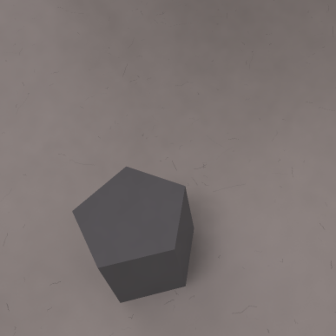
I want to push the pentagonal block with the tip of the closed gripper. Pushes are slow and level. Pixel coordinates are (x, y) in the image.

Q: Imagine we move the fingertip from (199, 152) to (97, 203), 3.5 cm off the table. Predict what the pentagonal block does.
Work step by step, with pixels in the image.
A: In the image, it goes mostly left.
The center of mass is at (140, 235). Projected to the push's height, it's at (135, 222).
The push's line passes above the center of mass.
Pushing left, above the center of mass, turns it counterclockwise.
Answer: It slides, and turns counterclockwise by about 45° (seen from above).
